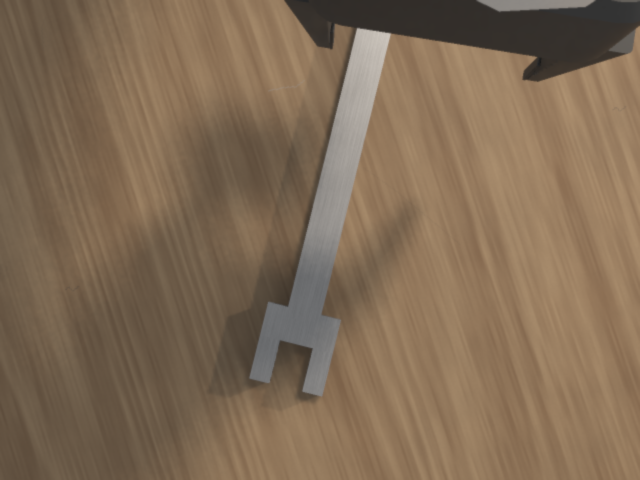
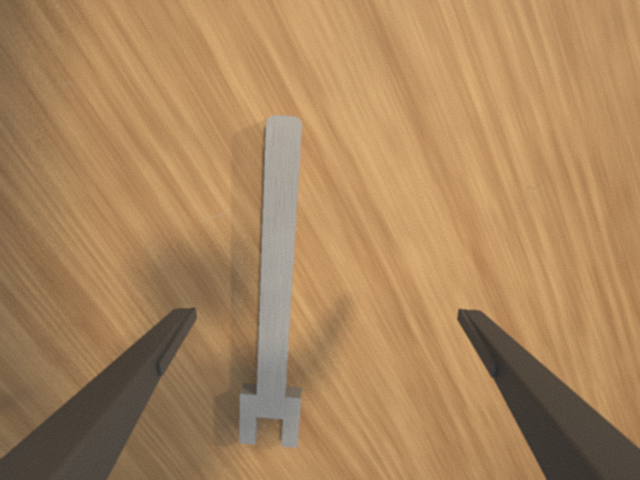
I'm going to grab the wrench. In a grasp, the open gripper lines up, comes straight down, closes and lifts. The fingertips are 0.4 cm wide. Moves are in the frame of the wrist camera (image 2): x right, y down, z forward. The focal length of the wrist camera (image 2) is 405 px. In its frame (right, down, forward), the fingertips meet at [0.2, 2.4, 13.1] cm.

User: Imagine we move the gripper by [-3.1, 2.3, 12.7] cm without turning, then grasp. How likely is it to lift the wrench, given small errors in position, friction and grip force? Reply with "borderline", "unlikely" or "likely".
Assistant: likely

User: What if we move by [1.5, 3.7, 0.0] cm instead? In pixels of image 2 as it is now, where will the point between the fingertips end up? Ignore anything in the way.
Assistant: [371, 426]

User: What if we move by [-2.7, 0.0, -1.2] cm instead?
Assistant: [236, 320]
